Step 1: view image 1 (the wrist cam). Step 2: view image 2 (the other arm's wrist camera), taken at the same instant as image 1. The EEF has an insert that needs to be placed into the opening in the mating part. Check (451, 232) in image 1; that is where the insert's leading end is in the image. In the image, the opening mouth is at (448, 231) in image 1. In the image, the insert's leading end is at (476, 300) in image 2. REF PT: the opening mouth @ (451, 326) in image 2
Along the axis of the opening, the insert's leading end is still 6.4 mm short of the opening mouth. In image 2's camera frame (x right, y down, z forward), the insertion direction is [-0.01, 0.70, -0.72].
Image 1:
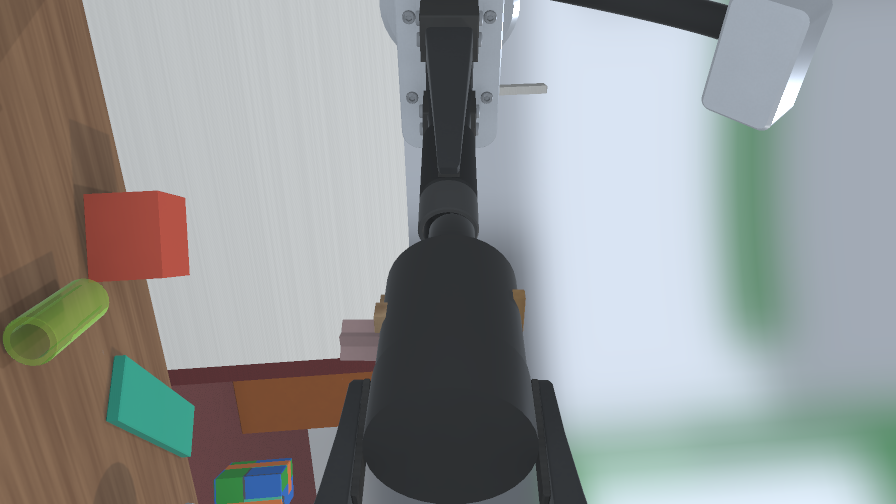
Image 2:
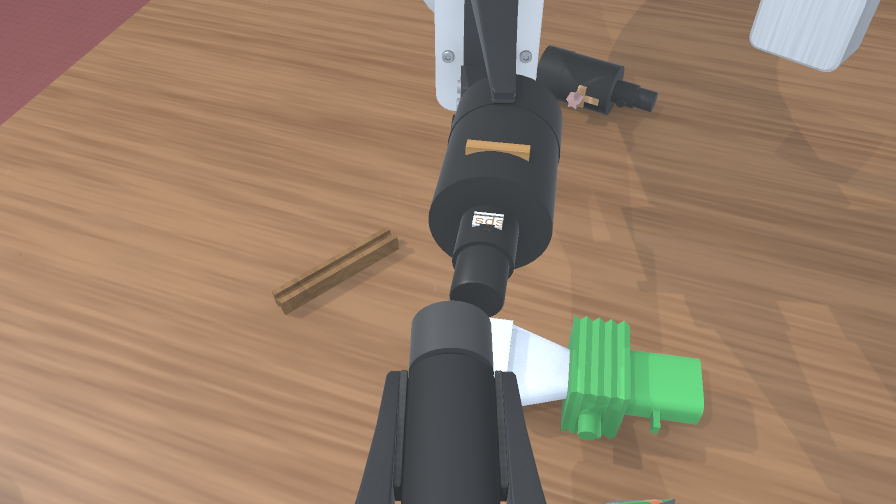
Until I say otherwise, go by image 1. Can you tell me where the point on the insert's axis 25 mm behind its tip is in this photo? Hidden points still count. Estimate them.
(451, 289)
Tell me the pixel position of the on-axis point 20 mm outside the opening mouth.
(448, 282)
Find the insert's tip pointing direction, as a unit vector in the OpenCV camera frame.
[0.01, -0.56, 0.83]
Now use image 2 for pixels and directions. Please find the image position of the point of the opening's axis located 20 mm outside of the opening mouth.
(451, 260)
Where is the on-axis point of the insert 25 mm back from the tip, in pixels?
(489, 226)
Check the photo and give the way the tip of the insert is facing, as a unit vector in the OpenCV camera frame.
[-0.16, 0.68, -0.71]
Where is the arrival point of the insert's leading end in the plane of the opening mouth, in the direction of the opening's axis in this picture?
(477, 323)
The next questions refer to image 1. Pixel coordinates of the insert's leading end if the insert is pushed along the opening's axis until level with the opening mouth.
(451, 216)
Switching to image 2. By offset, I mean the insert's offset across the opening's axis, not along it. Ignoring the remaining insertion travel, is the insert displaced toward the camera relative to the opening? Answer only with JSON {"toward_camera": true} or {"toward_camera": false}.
{"toward_camera": true}
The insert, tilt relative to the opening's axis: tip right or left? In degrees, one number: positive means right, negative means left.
-9
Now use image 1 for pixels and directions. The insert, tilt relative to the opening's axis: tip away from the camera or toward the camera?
away
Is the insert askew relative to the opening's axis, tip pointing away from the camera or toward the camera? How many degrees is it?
9° away
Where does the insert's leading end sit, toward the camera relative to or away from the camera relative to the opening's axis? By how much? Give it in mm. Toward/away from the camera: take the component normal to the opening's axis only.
5.5 mm toward
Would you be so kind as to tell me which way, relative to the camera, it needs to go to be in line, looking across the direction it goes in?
Away from the camera
